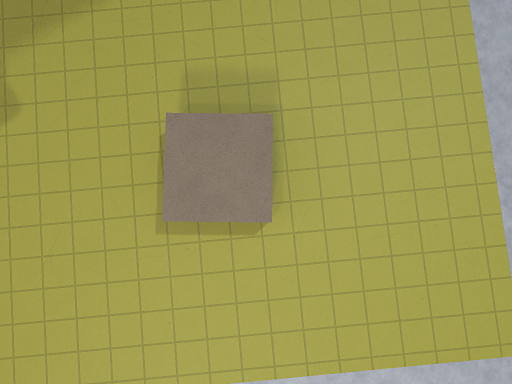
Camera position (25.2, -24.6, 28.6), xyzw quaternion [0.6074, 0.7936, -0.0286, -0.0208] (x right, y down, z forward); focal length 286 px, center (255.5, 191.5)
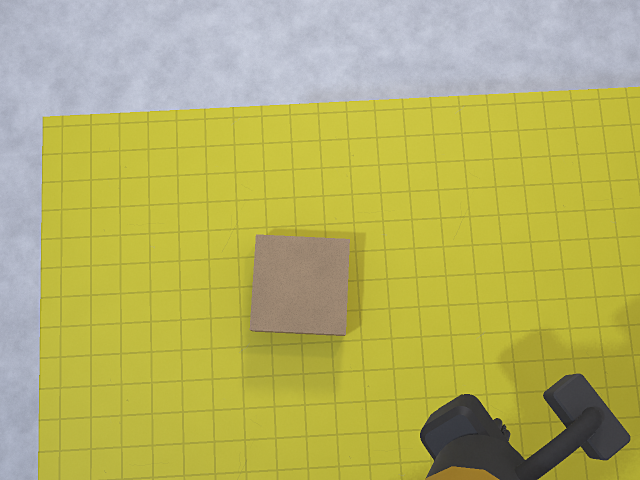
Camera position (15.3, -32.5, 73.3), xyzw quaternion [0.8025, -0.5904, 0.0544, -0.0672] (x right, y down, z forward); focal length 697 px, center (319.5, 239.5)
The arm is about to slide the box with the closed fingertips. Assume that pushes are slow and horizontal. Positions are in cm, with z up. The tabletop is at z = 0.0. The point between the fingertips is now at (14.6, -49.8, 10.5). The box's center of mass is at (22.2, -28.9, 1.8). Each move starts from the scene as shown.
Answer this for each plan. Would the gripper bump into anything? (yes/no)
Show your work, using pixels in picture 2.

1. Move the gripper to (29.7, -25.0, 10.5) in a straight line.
Path of the gripper's tip: (499, 428) to (283, 186)
Height above the table: 10.5 cm to 10.5 cm
Nothing is in the way.
Answer: no

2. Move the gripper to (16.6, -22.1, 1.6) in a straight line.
Path of the gripper's tip: (499, 428) to (221, 318)
Height above the table: 10.5 cm to 1.6 cm
After 22.9 cm, a finger hits the box at (269, 330).
Answer: yes
